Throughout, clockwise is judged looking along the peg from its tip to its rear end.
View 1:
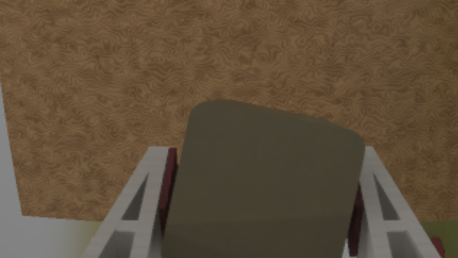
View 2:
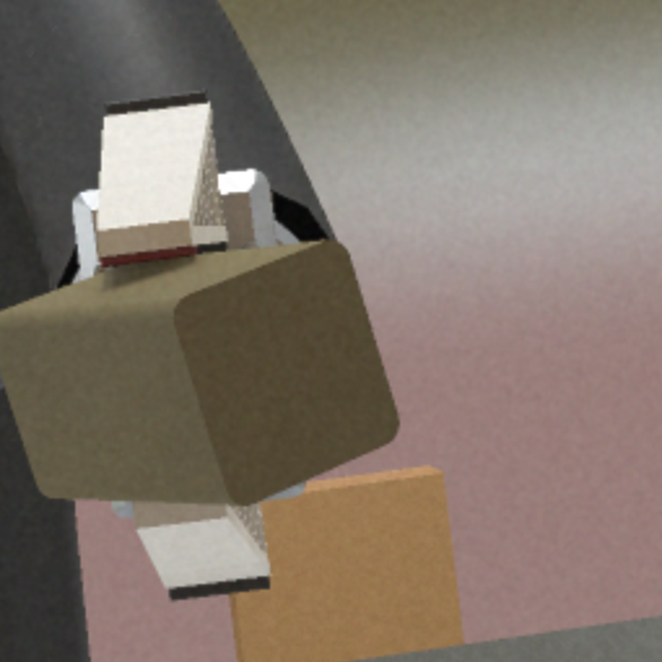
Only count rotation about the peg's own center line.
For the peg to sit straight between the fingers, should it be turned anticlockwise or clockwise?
clockwise
